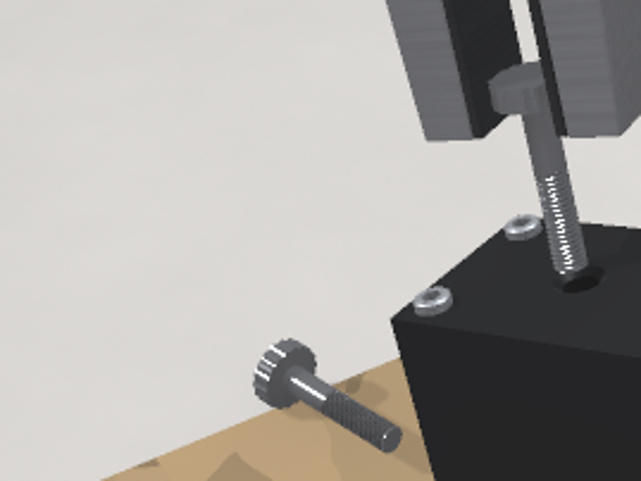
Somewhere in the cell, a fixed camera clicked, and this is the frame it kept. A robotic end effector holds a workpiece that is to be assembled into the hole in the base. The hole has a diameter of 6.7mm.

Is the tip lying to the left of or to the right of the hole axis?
left
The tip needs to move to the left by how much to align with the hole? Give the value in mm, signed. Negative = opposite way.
-1
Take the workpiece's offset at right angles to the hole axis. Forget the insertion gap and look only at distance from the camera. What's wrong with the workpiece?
Too far from the camera.
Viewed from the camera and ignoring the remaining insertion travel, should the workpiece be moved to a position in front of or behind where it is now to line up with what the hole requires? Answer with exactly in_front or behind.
in_front
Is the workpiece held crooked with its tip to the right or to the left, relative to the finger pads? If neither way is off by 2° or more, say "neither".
neither
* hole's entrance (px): (579, 279)
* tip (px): (571, 266)
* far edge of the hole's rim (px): (577, 270)
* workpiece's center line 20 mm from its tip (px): (548, 157)
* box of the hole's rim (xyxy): [560, 269, 598, 289]
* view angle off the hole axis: 64°
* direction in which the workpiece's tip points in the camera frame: [0.20, 0.95, 0.23]
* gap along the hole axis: 1 mm
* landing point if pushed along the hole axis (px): (573, 272)
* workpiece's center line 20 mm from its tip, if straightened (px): (545, 159)
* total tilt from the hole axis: 2°
